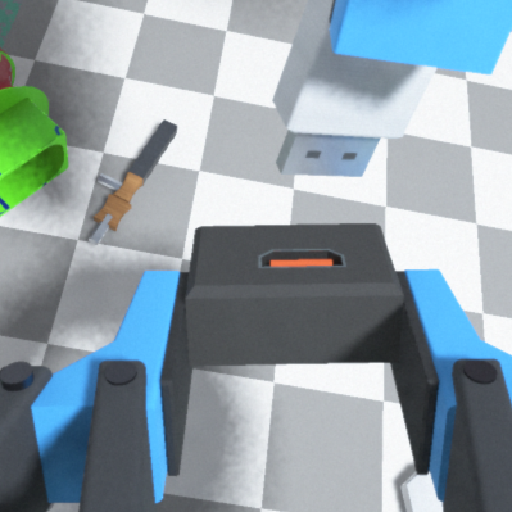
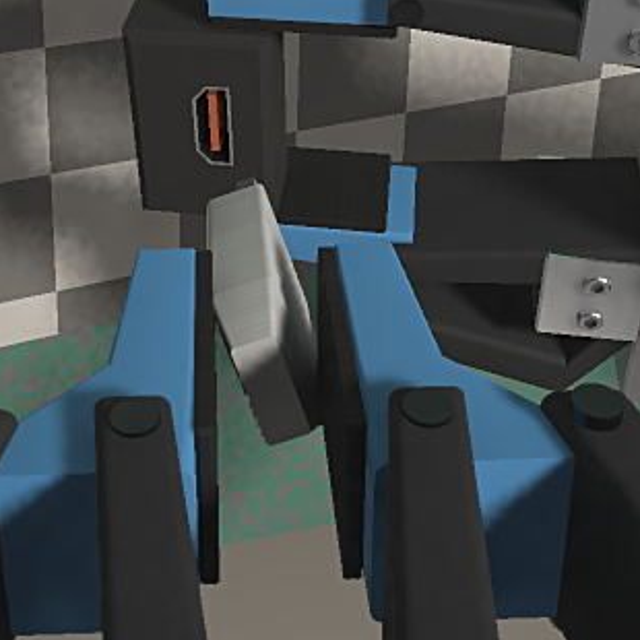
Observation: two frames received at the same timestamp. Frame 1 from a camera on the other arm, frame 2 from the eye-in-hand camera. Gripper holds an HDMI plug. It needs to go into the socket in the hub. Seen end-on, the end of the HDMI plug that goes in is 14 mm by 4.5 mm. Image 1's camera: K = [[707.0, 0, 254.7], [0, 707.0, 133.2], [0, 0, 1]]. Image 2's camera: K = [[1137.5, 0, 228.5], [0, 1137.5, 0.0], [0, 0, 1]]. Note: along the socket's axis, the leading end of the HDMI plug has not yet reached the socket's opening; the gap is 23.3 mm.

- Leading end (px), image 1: (317, 167)
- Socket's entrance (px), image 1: (301, 258)
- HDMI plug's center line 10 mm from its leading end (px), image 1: (339, 115)
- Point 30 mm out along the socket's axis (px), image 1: (303, 103)
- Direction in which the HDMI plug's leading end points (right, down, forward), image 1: [-0.28, 0.79, 0.54]
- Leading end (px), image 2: (255, 224)
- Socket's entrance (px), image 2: (212, 126)
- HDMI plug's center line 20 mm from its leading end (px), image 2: (262, 294)
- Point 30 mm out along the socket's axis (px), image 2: (172, 258)
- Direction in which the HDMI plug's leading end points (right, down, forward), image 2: [-0.02, -0.25, 0.97]
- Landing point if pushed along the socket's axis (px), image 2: (277, 123)
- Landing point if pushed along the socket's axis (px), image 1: (314, 292)
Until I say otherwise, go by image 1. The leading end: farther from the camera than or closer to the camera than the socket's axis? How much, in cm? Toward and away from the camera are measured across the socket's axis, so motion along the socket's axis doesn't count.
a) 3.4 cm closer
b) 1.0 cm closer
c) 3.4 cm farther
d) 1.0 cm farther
b
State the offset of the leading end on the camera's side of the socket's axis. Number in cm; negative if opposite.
1.0
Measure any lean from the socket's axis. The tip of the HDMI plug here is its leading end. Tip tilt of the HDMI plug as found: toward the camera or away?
As found, the tip is tilted 10° away from the camera.
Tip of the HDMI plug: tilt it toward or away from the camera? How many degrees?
Toward, 10°
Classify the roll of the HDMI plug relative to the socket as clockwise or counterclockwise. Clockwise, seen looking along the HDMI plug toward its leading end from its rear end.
Counterclockwise
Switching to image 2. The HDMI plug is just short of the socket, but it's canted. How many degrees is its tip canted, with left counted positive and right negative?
+7°
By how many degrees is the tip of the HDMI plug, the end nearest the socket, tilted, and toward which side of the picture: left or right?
7° to the left
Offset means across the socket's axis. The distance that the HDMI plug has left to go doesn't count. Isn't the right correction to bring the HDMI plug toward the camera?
No
